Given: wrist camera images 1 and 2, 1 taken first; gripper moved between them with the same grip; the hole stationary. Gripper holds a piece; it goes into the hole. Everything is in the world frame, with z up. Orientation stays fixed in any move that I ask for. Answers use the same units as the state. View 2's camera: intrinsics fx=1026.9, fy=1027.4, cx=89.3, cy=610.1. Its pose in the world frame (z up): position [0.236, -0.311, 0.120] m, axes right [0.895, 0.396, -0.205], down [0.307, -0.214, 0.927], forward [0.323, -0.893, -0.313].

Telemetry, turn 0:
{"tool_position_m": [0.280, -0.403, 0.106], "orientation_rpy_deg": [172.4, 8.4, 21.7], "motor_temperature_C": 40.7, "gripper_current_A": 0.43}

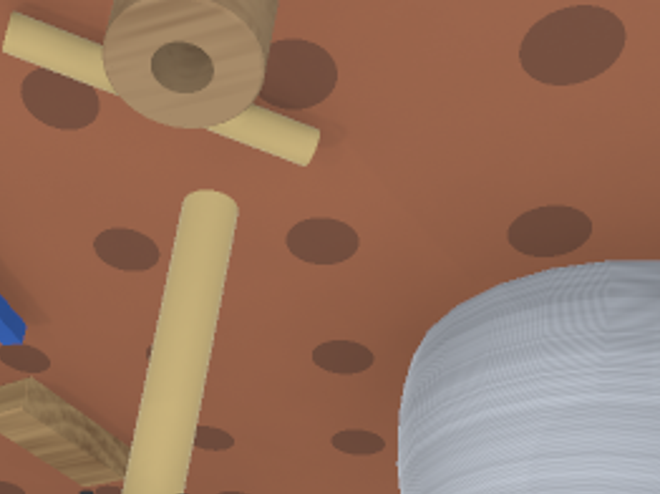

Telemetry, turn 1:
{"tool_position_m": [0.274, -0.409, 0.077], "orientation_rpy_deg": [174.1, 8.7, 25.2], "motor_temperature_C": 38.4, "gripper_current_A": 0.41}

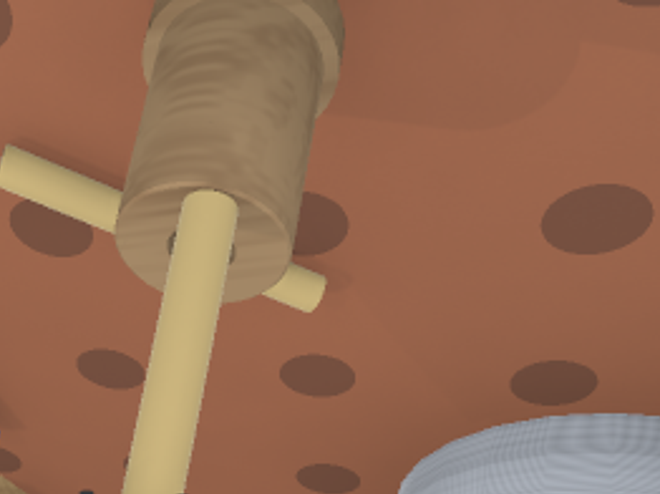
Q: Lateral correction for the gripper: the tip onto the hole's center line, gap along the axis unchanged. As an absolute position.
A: [0.277, -0.416, 0.077]
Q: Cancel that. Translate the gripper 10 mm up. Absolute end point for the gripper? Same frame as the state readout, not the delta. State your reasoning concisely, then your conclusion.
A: Now at [0.274, -0.409, 0.077]
Move by [0.000, 0.000, 0.010]
x: 0.274 + 0.000 = 0.274
y: -0.409 + 0.000 = -0.409
z: 0.077 + 0.010 = 0.087
Answer: [0.274, -0.409, 0.087]
